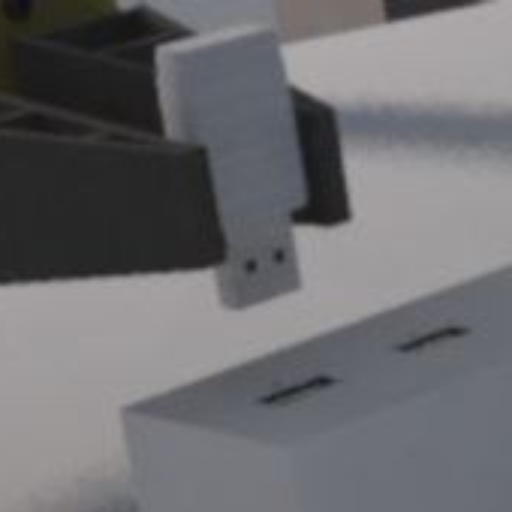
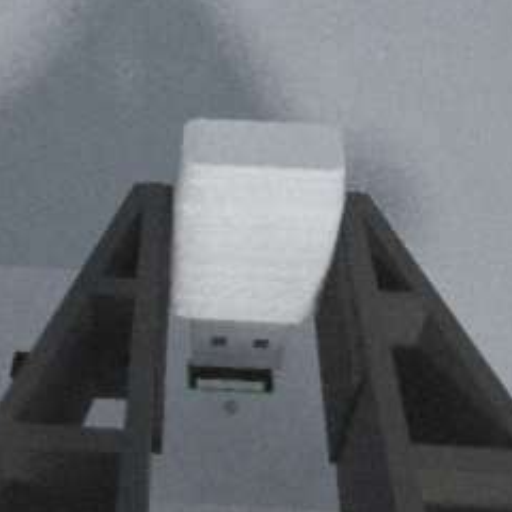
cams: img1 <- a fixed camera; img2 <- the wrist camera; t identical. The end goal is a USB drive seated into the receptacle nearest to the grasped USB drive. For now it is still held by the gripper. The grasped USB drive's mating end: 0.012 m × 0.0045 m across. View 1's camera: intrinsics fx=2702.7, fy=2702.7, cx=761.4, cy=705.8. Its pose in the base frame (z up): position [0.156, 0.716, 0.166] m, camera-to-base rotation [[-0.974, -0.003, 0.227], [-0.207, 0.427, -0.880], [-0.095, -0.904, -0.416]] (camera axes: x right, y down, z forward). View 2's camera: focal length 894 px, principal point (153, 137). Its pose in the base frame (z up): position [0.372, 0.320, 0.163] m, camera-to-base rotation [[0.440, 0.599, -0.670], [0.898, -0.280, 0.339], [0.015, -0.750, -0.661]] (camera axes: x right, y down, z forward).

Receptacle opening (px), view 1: (299, 391)
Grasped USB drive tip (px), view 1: (261, 298)
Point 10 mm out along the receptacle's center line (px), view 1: (287, 324)
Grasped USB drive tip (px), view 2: (236, 354)
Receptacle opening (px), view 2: (230, 376)
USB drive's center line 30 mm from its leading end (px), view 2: (256, 193)
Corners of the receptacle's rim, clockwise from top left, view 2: (189, 360), (271, 364), (273, 392), (188, 388)
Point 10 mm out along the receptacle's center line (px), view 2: (235, 335)
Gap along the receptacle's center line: 13.2 mm
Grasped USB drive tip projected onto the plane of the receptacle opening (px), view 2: (228, 408)
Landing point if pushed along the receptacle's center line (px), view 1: (277, 385)

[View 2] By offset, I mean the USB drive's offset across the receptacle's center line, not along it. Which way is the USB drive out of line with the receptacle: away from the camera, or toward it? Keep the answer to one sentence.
It is out of line toward the camera.

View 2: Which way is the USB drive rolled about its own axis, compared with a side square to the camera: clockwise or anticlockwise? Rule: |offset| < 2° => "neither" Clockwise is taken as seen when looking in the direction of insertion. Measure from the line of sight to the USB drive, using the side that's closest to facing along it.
Anticlockwise
